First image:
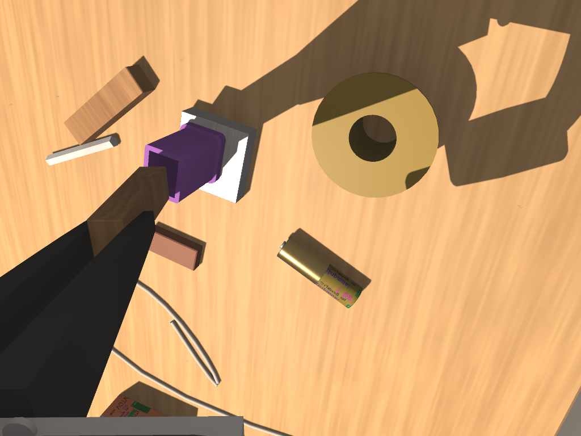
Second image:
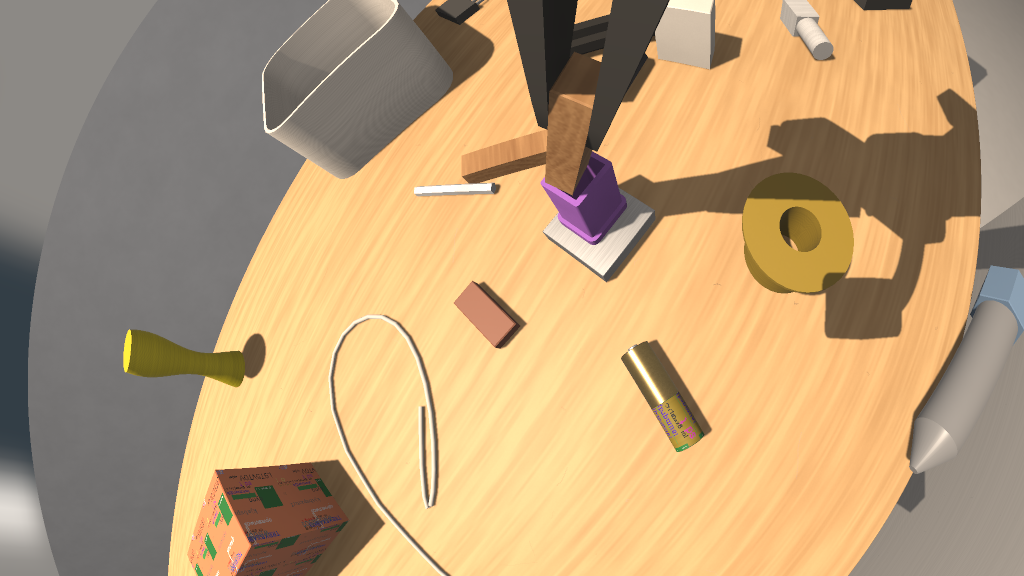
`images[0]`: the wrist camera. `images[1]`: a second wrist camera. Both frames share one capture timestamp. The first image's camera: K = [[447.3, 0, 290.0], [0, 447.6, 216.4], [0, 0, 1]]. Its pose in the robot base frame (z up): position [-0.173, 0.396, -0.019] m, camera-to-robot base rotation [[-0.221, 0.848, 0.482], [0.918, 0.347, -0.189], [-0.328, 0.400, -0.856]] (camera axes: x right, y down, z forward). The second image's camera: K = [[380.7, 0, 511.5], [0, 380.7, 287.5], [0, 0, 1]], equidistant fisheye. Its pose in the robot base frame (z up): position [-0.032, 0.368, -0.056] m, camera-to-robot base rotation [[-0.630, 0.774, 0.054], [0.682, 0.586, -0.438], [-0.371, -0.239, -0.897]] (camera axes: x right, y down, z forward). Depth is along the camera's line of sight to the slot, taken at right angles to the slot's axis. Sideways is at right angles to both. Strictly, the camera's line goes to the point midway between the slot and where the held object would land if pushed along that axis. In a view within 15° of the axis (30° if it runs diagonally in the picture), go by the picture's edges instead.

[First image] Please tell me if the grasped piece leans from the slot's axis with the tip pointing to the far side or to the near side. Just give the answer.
Far side
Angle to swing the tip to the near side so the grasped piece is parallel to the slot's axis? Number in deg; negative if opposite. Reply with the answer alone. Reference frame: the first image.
18
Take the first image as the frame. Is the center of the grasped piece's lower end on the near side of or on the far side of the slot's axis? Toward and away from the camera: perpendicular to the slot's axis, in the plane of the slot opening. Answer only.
Far side
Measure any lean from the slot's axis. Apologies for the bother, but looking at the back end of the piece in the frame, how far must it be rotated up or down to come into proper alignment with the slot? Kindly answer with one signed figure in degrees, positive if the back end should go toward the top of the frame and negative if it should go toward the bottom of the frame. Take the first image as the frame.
+9°
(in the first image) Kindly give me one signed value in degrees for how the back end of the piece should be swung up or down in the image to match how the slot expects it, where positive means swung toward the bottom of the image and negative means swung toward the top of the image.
-9°
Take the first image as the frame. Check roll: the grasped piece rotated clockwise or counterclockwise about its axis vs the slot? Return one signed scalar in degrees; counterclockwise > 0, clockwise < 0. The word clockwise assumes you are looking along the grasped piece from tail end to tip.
14
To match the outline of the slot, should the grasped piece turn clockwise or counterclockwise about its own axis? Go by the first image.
Clockwise
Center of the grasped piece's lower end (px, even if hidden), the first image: x=155, y=182
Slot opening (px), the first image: x=162, y=174
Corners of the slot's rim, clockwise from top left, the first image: x=149, y=150, x=178, y=161, x=174, y=198, x=146, y=187
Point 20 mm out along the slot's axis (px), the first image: x=135, y=189
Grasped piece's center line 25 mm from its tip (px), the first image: x=139, y=202
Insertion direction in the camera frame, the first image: [0.33, -0.40, 0.86]
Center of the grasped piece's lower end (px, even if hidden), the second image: x=566, y=173
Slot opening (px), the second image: x=575, y=173
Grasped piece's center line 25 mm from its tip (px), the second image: x=572, y=143
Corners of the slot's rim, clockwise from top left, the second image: x=575, y=147, x=605, y=164, x=576, y=200, x=546, y=181
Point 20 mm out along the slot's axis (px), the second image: x=562, y=145
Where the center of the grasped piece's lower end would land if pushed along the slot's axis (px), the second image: x=569, y=177
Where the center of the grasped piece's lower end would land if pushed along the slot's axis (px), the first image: x=159, y=179
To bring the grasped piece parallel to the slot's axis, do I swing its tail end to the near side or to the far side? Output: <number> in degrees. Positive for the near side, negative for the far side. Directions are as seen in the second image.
-14
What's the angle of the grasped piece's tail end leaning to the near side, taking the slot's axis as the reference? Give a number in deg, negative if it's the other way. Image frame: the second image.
14
